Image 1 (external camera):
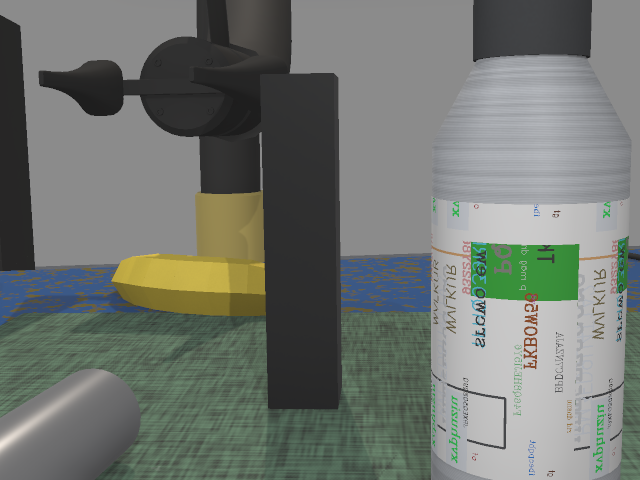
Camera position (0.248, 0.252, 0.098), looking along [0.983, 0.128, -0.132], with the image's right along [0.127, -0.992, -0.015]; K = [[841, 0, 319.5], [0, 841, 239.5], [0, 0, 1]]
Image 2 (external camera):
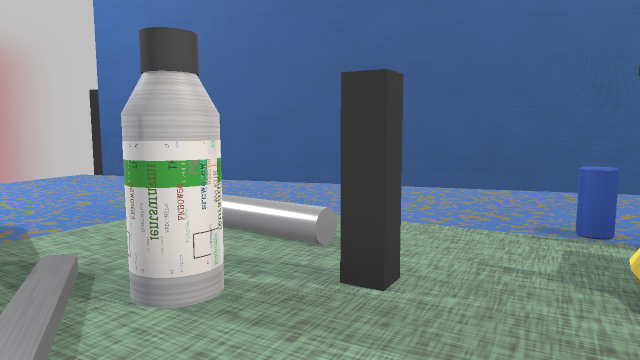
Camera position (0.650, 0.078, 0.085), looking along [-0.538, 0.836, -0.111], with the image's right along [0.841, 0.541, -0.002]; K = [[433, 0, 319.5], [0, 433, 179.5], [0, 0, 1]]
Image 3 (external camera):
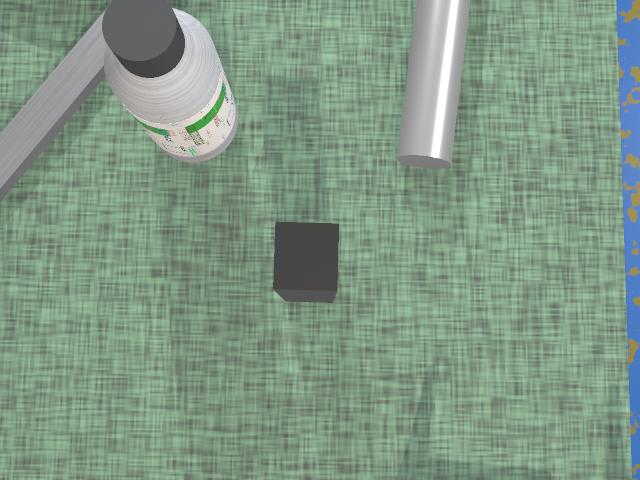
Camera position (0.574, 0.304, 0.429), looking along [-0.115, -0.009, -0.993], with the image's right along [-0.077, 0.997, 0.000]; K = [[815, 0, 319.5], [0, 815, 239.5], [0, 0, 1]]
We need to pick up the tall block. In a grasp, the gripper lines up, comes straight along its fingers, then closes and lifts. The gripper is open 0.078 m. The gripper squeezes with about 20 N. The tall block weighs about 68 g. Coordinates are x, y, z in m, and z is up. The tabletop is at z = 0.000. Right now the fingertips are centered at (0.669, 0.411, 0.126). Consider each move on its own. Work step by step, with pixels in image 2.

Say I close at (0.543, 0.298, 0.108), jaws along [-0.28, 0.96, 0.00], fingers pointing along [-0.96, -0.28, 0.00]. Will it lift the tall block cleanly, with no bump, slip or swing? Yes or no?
Open fingertips: (359, 80) and (383, 94)
Their height above the table: 0.108 m
Way in: clear.
The fingers overlap it by 0.016 m from their tips.
Width at the pads: 0.027 m
Once gripped, the pads press on it about 5° from head-on.
Weight: about 68 g
Center of mass: (371, 179)
The pads can hold that.
Answer: Yes

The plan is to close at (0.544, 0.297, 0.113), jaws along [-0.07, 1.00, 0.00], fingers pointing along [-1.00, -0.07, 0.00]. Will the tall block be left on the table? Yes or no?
Open fingertips: (343, 71) and (397, 86)
Their height above the table: 0.113 m
Way in: clear.
The fingers overlap it by 0.013 m from their tips.
Width at the pads: 0.024 m
Once gripped, the pads press on it head-on.
Weight: about 68 g
Center of mass: (371, 179)
The pads can hold that.
Answer: No
